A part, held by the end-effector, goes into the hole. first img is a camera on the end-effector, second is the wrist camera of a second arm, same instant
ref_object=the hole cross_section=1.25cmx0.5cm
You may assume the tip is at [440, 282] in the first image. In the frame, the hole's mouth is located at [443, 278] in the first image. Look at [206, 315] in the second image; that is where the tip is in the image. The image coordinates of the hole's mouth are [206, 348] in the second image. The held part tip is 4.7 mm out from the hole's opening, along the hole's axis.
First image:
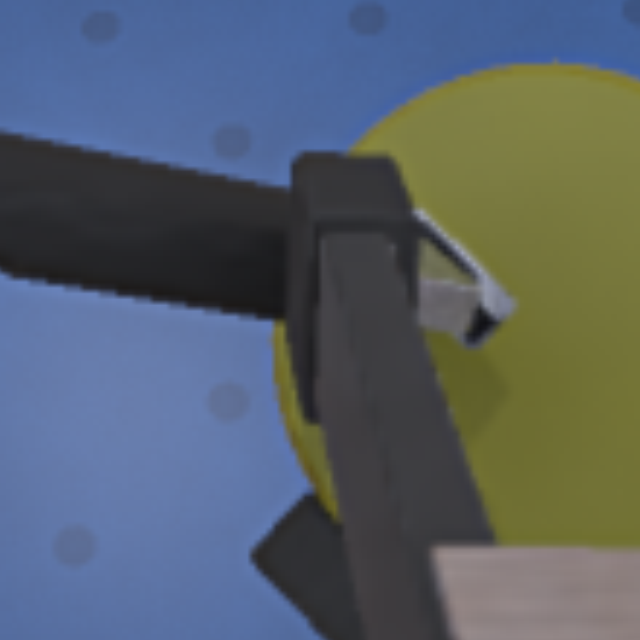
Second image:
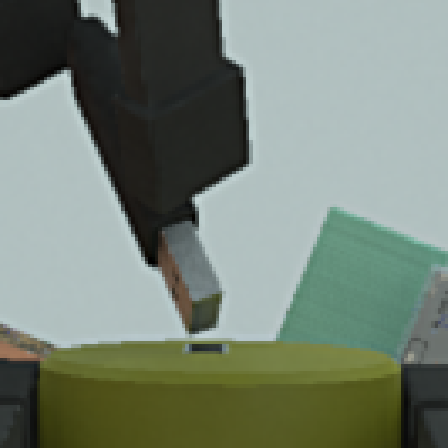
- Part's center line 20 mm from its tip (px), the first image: [244, 246]
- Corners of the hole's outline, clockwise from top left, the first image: [415, 211], [512, 305], [473, 347], [377, 252]
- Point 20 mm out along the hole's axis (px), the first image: [364, 226]
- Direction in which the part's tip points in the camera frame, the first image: [0.86, 0.21, 0.47]
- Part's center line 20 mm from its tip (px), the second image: [152, 195]
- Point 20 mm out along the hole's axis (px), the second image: [208, 204]
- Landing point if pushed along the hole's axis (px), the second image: [205, 349]
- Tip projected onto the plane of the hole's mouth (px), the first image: [457, 293]
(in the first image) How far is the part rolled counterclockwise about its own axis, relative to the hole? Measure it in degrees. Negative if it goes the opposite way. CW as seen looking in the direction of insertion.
10
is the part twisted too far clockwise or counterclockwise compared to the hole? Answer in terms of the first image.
counterclockwise
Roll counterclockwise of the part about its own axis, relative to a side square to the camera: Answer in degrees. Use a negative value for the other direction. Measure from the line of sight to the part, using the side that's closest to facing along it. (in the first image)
-20
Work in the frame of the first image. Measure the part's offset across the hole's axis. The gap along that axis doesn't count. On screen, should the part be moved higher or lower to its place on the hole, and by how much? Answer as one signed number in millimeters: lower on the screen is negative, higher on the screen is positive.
+1.4 mm
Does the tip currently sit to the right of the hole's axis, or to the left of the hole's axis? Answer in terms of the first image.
Right
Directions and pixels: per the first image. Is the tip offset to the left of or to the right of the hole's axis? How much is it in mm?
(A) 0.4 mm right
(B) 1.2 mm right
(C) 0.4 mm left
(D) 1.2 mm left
B
